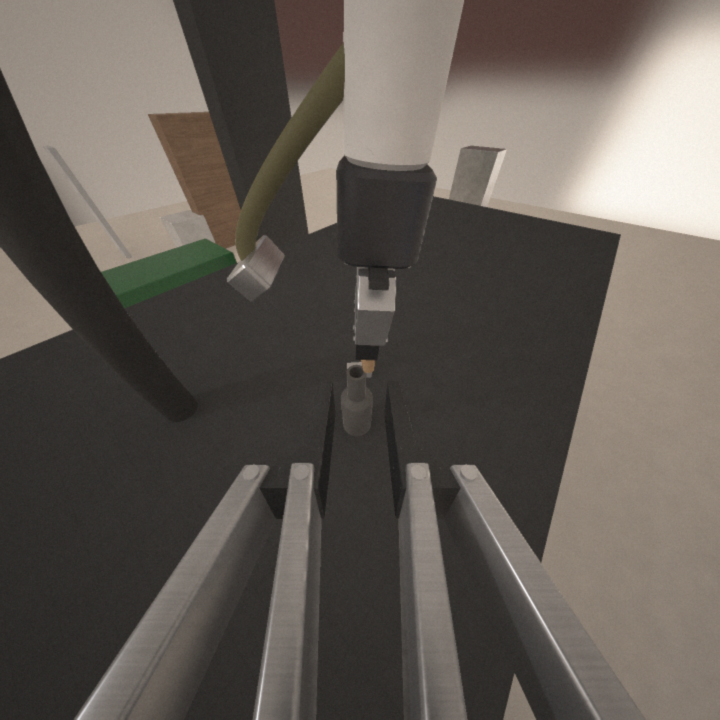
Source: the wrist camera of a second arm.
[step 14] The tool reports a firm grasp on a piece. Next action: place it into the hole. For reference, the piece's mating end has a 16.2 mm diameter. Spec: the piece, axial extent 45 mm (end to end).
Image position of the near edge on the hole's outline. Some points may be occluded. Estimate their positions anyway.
(356, 377)
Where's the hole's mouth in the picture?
(356, 372)
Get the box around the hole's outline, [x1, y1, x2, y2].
[349, 366, 363, 377]
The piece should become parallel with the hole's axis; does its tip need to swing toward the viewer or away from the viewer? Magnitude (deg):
0°
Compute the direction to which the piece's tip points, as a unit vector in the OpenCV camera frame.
[0.07, 0.67, 0.74]
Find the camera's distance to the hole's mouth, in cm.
28.9 cm
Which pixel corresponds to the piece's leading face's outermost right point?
(374, 368)
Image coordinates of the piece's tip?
(368, 368)
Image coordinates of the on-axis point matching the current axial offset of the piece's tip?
(356, 371)
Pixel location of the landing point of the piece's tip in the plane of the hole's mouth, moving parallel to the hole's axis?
(368, 370)
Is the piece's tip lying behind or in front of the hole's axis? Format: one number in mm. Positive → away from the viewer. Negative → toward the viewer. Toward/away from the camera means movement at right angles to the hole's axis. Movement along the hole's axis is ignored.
4
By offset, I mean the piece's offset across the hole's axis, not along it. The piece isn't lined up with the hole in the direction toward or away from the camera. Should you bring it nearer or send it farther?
Nearer
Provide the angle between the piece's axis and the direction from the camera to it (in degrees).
40
